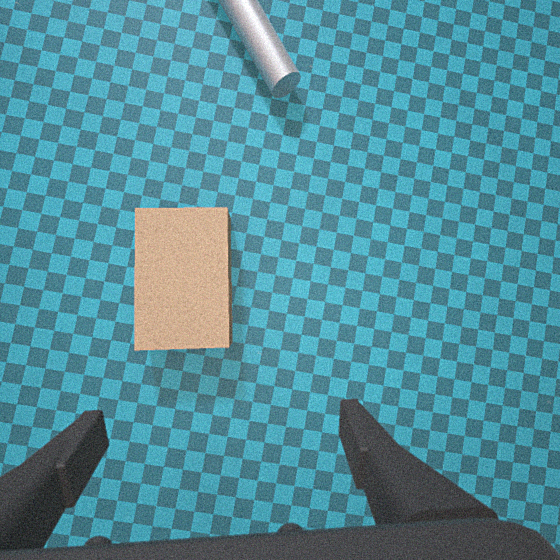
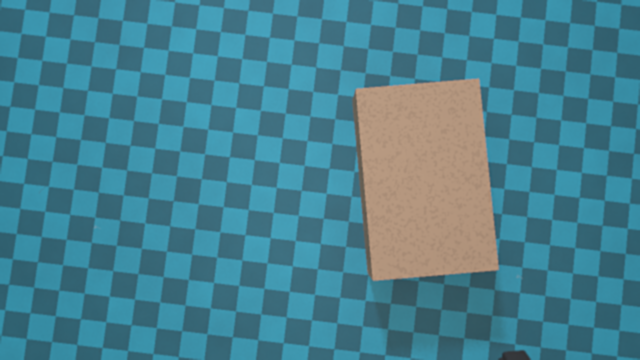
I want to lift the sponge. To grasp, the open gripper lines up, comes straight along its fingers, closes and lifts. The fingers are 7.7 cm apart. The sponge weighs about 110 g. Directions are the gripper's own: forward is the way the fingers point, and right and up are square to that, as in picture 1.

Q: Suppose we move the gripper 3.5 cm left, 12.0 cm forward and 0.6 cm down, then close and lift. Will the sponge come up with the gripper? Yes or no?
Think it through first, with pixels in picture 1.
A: Open fingertips: (134, 310) and (247, 307)
Their height above the table: 0.7 cm
Way in: clear.
The fingers overlap it by 2.2 cm from their tips.
Width at the pads: 5.8 cm
Once gripped, the pads press on it head-on.
Weight: about 110 g
Center of mass: (186, 278)
The pads can hold that.
Answer: Yes
